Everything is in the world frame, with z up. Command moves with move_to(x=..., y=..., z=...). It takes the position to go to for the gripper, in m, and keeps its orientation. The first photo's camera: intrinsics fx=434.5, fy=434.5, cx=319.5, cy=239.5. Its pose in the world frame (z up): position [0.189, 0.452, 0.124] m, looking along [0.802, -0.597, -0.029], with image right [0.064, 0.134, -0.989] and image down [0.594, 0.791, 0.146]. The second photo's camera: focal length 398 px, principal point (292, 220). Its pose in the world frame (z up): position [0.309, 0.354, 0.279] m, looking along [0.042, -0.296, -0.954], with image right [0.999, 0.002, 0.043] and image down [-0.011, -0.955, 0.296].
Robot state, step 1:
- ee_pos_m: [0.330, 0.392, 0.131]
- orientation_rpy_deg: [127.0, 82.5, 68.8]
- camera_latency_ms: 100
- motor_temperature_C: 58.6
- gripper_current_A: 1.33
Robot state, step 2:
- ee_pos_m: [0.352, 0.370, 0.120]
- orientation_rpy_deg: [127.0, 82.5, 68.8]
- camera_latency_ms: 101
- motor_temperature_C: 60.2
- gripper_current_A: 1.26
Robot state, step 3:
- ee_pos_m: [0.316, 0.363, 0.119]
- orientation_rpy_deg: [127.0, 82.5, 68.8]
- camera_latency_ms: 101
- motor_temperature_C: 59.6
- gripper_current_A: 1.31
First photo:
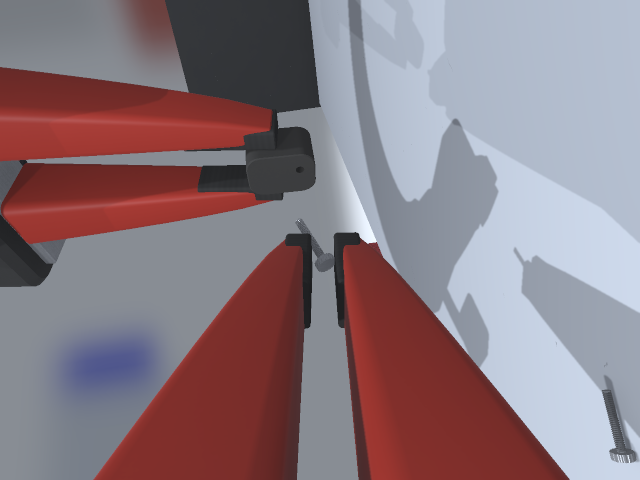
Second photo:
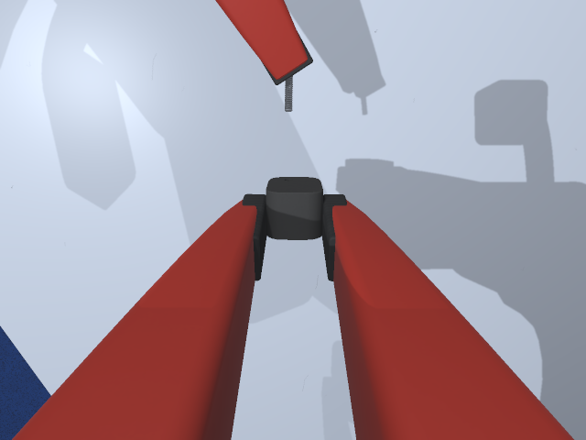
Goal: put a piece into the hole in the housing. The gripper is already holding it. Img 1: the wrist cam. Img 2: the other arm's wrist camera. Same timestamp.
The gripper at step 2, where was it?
[0.352, 0.370, 0.120]
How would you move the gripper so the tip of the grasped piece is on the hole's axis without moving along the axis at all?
move_to(x=0.316, y=0.363, z=0.116)
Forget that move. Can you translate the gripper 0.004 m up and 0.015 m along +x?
move_to(x=0.331, y=0.363, z=0.123)
